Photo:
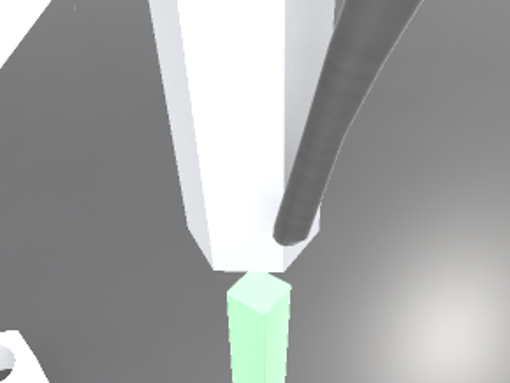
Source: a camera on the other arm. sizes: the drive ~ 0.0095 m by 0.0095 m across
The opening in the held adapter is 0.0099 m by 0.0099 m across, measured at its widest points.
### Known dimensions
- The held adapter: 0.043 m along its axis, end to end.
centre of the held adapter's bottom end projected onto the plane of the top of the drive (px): (253, 294)
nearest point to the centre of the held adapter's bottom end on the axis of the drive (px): (258, 226)

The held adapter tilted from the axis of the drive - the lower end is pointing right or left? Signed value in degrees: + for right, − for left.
2

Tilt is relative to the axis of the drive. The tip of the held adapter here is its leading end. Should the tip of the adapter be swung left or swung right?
It should be swung left.
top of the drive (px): (258, 289)
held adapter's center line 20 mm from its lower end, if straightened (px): (251, 128)
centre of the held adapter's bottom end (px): (252, 230)
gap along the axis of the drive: 16 mm

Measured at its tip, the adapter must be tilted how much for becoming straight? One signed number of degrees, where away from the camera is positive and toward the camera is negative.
-2°

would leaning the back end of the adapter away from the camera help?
yes

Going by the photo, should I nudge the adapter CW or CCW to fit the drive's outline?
Nudge it 2° CW.
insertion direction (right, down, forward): [0.00, 0.63, 0.78]

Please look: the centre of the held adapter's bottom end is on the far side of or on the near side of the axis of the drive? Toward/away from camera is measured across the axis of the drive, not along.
near side

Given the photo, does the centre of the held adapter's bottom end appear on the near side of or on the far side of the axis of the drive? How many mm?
1 mm to the near side
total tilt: 2°
